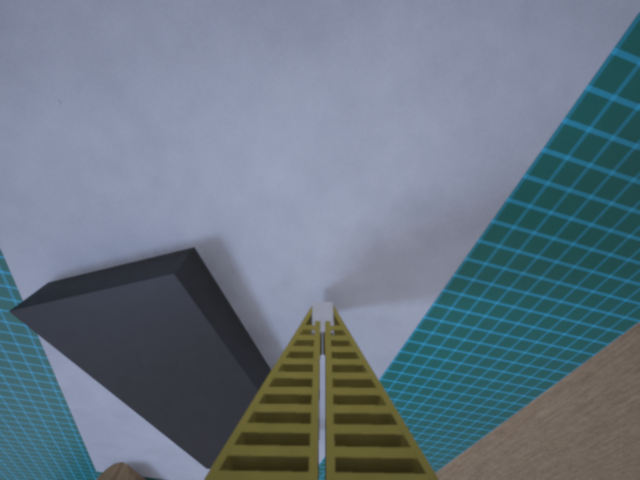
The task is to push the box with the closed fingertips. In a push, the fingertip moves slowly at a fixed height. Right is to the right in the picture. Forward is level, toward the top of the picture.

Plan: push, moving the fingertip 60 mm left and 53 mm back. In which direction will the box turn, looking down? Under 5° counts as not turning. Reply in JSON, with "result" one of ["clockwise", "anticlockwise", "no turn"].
{"result": "no turn"}
